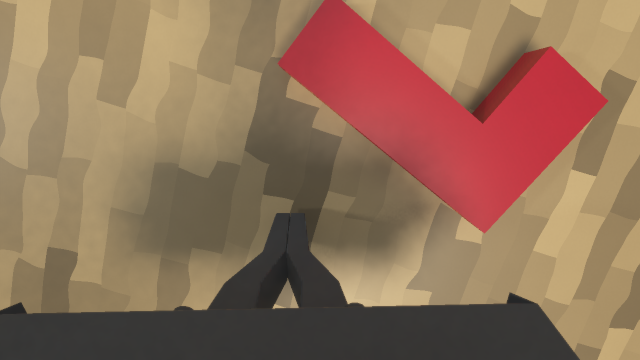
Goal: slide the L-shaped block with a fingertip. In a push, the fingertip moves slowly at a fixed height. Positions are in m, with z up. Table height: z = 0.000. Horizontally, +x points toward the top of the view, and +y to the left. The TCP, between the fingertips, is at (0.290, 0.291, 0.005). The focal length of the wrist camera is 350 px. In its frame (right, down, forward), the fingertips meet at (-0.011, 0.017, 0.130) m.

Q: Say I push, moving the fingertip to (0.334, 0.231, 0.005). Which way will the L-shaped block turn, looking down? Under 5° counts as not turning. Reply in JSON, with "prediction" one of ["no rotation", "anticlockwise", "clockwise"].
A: {"prediction": "no rotation"}
